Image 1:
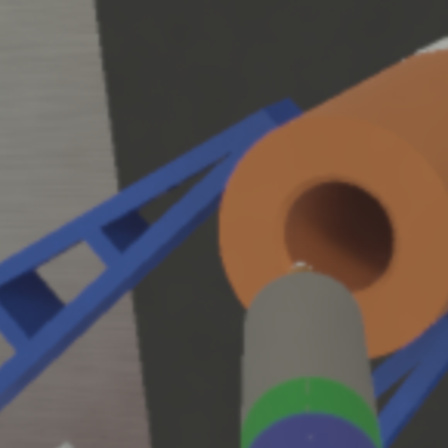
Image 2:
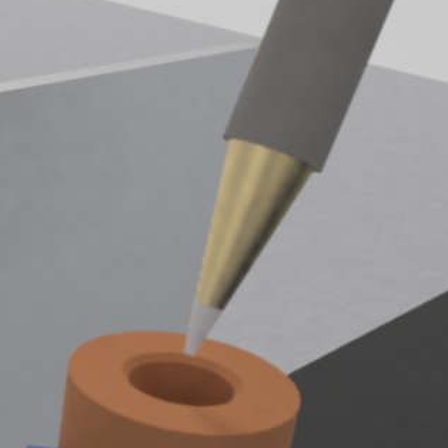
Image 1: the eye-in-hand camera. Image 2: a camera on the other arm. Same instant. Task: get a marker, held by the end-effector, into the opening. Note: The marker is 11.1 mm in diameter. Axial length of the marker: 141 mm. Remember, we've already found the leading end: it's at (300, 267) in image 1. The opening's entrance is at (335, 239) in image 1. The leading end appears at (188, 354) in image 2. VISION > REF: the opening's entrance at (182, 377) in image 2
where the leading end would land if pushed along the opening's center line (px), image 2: (182, 389)

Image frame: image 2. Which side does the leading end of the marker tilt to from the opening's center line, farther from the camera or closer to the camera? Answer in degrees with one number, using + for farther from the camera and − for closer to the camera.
-18

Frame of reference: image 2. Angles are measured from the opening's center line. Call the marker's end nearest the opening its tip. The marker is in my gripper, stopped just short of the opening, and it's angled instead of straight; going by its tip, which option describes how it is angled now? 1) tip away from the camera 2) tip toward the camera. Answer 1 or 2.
2
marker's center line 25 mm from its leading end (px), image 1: (303, 333)
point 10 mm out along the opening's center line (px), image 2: (196, 297)

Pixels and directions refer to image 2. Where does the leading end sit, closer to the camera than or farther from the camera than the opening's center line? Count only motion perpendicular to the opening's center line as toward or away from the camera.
closer

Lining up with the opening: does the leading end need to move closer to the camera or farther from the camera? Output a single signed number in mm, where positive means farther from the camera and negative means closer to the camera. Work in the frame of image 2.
3.0
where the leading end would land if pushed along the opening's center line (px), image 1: (315, 256)
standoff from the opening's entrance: 4.4 mm
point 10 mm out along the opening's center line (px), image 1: (300, 263)

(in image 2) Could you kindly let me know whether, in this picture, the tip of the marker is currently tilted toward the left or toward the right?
The tip is tilted toward the left.
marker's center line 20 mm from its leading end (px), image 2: (259, 184)

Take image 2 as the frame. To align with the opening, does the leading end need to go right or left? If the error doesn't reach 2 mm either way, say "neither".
neither

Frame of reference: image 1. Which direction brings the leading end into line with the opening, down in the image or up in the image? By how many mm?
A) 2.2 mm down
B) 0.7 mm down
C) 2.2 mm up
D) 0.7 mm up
C
